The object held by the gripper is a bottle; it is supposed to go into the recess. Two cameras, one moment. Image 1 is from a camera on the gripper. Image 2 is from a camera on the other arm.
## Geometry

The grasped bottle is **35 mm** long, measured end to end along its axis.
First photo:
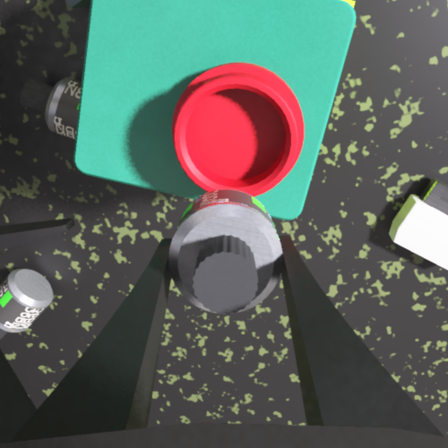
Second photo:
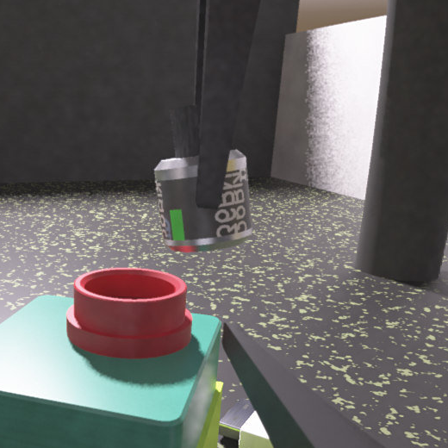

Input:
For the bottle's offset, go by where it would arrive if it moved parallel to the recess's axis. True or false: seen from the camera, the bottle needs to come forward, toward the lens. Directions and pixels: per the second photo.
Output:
False
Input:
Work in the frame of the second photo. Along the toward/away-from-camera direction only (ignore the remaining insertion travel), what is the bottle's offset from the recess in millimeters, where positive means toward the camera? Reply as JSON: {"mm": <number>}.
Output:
{"mm": 1.1}
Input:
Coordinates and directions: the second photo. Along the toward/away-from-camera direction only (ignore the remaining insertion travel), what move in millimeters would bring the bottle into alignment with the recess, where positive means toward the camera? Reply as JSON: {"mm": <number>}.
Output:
{"mm": -1.1}
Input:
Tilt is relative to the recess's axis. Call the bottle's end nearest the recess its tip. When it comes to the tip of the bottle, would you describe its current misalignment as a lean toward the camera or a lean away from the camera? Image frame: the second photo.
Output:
Toward
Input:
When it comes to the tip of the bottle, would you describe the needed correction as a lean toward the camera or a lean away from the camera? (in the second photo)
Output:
Away
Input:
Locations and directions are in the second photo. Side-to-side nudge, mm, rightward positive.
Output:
-20.1 mm
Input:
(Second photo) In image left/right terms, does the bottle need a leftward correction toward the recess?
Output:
Yes
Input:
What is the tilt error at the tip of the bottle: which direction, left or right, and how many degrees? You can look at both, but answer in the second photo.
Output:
Right, 10°
